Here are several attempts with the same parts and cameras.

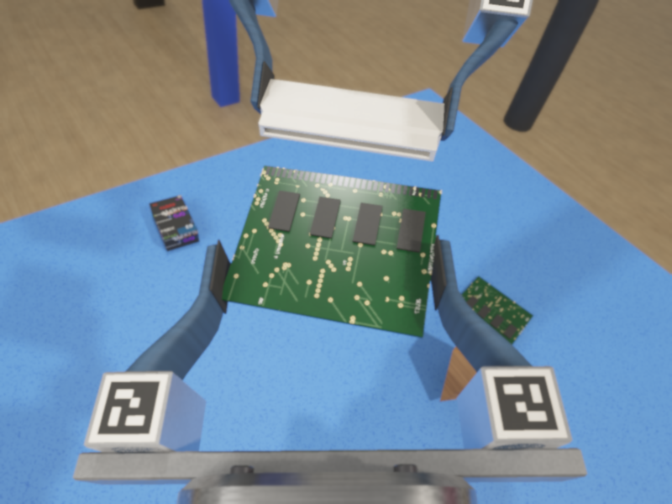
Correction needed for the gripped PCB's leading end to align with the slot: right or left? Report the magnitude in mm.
Left, 4.2 mm
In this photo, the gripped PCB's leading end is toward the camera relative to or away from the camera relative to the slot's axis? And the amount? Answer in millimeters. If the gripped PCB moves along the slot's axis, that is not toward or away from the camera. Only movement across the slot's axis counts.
Toward, 3.3 mm
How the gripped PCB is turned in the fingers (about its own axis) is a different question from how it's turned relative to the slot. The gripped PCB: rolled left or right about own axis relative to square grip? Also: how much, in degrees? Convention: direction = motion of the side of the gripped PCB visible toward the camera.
Left, 1°
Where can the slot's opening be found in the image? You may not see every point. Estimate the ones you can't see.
(346,143)

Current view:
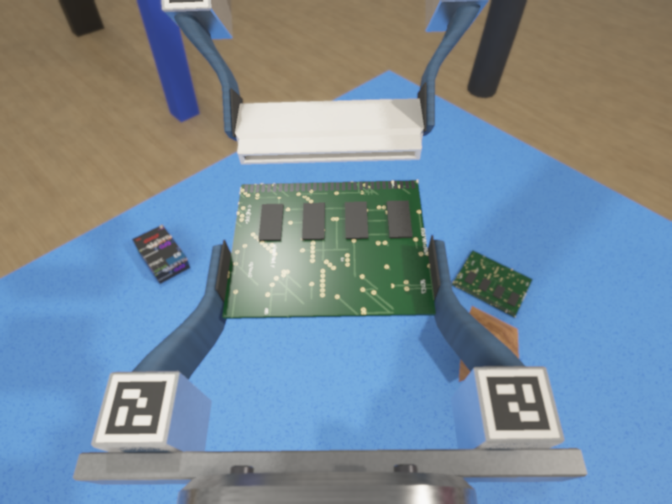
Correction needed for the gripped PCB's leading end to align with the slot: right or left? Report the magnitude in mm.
0.0 mm
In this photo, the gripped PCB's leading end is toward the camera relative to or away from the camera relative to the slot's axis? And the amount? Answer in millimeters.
0.0 mm
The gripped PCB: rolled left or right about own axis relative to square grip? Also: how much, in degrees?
0°
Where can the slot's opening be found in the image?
(329,156)

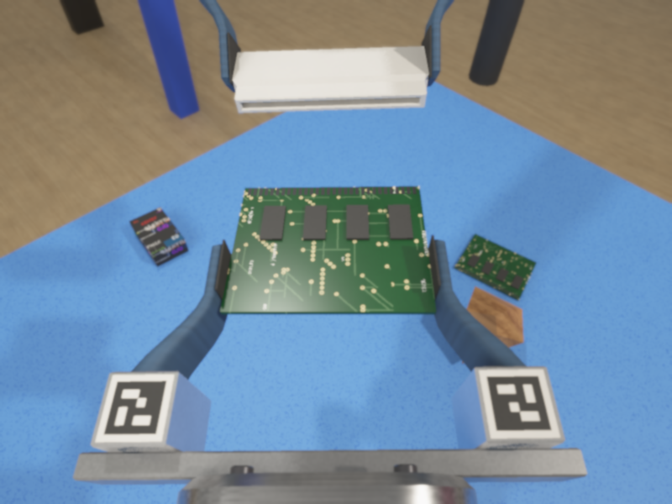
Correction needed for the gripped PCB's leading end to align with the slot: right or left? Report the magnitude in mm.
Left, 0.5 mm
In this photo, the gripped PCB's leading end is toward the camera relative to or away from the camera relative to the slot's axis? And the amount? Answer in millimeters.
Away, 17.3 mm
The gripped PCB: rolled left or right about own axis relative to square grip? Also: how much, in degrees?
0°
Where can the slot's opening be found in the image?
(330,103)

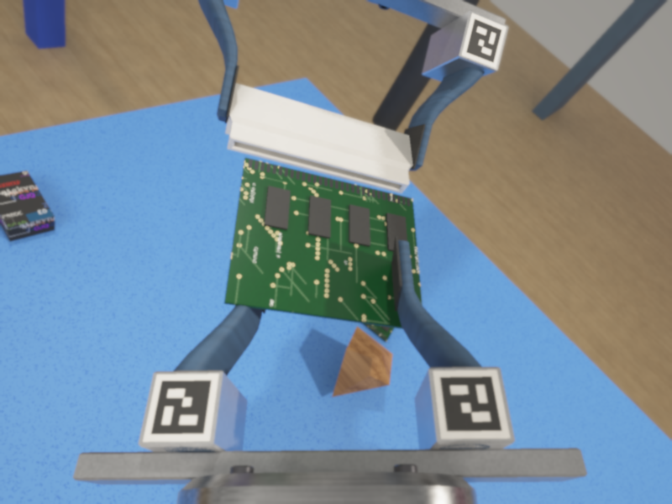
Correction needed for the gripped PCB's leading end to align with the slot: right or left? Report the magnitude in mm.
Left, 3.8 mm
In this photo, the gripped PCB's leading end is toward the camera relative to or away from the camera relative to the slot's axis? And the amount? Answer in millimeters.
Toward, 0.5 mm
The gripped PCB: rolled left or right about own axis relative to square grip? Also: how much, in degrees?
Right, 23°
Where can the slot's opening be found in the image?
(322,167)

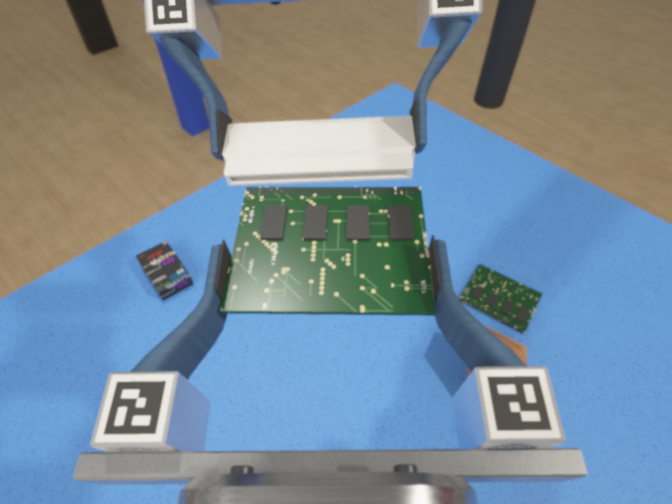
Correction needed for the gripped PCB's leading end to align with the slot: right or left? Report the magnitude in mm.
Left, 5.3 mm
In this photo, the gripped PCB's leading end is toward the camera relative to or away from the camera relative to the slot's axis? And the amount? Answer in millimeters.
Away, 2.0 mm
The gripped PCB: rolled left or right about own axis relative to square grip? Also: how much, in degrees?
0°
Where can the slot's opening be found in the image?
(318,177)
